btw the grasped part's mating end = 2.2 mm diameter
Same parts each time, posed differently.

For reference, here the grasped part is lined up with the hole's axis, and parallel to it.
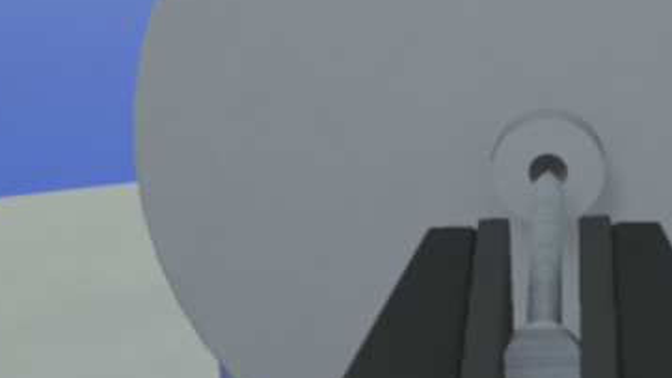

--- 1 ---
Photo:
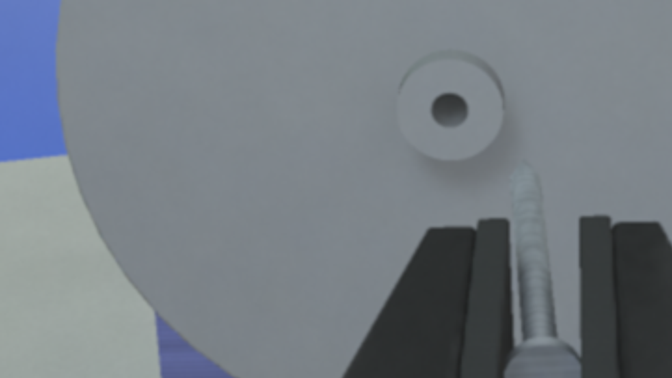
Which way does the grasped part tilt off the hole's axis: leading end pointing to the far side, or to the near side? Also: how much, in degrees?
3.2° to the near side

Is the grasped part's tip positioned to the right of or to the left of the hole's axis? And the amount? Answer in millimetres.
6.2 mm right

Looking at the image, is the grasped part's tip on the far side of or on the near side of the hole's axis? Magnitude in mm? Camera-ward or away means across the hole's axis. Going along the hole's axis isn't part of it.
0.2 mm to the far side

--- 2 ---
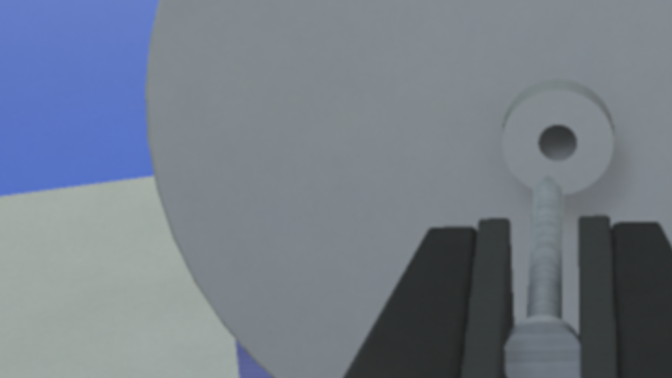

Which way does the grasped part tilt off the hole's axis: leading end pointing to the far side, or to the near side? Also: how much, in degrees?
1.4° to the far side

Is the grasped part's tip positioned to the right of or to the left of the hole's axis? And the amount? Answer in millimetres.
0.7 mm left

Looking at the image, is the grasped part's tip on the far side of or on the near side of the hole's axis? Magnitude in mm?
2.1 mm to the far side

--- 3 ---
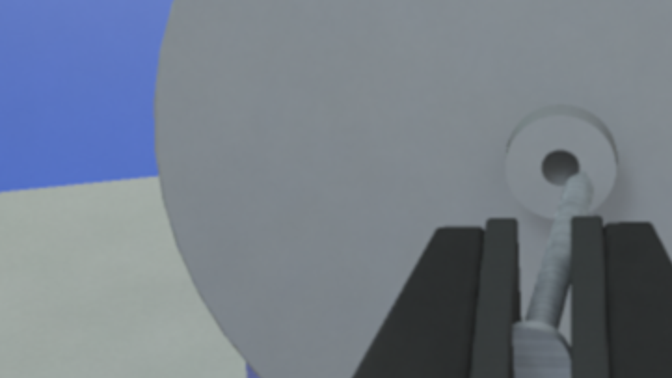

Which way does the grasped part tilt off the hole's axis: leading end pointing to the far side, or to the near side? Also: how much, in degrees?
0.5° to the near side

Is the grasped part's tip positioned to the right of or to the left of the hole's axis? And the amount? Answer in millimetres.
1.8 mm right

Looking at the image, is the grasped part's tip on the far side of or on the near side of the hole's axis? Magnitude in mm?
0.5 mm to the near side

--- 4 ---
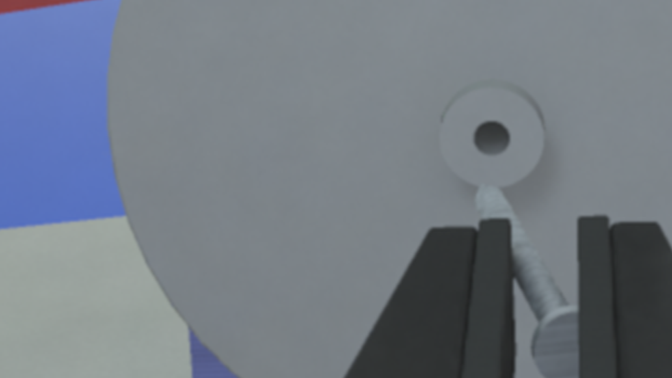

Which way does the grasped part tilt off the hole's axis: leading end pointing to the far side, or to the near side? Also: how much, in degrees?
2.0° to the far side

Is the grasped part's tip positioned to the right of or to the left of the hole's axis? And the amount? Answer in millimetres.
0.3 mm left

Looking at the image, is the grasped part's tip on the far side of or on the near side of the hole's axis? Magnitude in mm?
0.1 mm to the far side

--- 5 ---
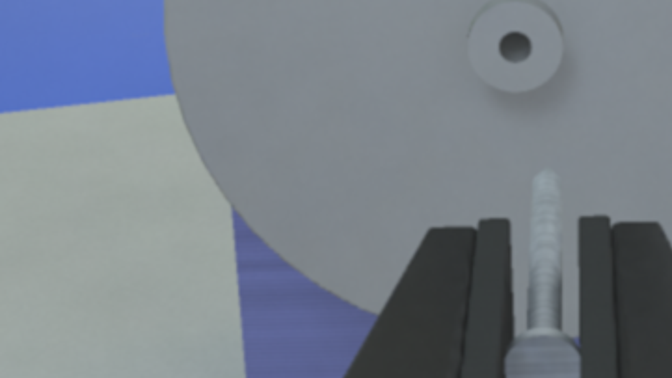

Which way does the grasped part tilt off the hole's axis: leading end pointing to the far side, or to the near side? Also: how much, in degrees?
0.3° to the near side

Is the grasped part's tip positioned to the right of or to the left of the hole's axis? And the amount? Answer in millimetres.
3.2 mm right

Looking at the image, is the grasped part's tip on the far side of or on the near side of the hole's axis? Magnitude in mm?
0.4 mm to the near side

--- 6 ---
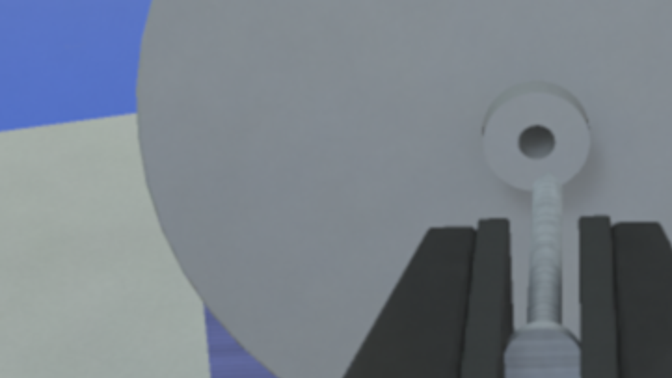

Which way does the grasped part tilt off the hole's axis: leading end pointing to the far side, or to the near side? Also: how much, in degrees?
3.4° to the far side

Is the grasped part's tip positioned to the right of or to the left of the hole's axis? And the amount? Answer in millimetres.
0.7 mm right

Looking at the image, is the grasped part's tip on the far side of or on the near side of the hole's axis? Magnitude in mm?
1.0 mm to the near side

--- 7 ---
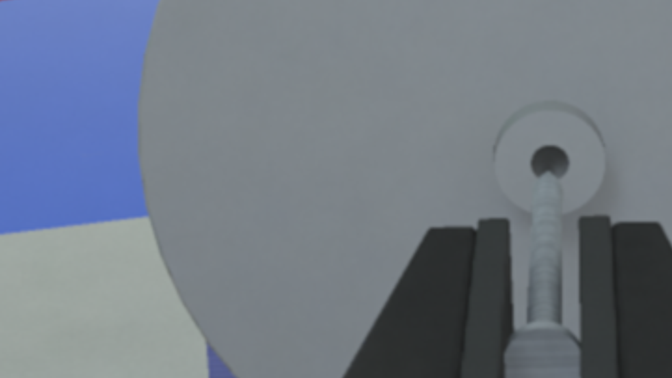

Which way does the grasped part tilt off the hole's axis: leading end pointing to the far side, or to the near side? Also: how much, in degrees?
2.0° to the near side

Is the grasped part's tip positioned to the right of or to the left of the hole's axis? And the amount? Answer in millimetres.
0.2 mm left

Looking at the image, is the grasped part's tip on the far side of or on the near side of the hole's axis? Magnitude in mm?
0.1 mm to the near side
